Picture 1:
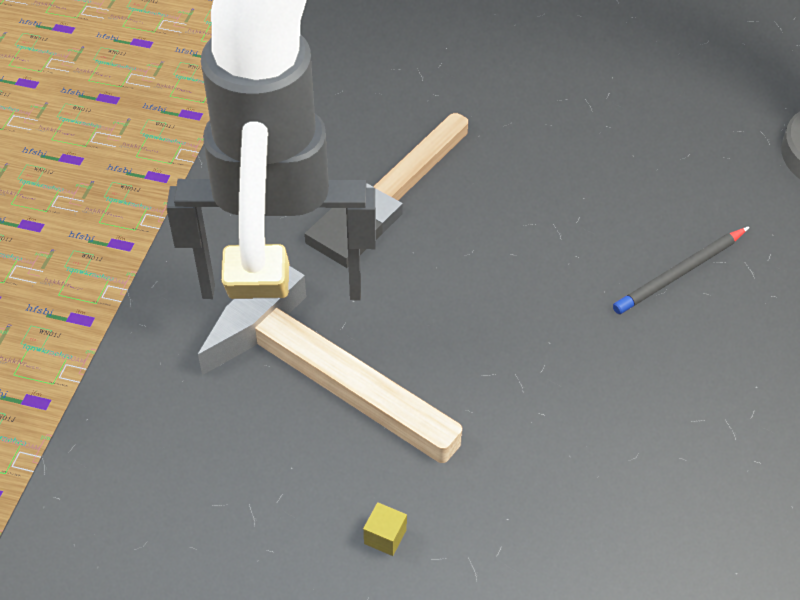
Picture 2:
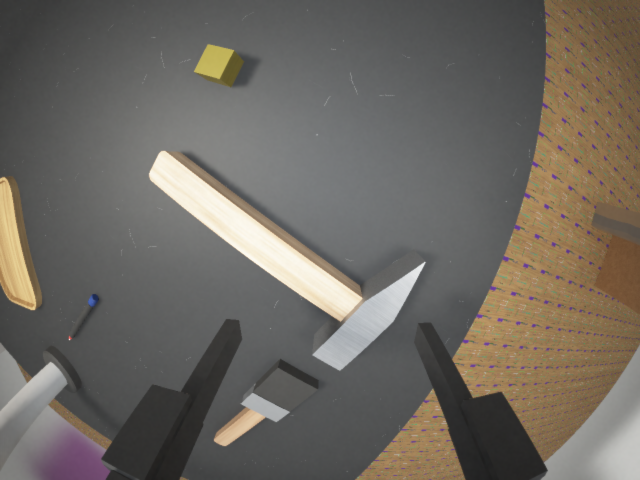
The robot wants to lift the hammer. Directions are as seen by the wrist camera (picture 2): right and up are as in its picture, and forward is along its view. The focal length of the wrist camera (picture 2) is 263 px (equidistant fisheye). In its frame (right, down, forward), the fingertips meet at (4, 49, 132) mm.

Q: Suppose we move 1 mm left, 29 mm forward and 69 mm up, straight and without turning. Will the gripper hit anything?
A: Yes
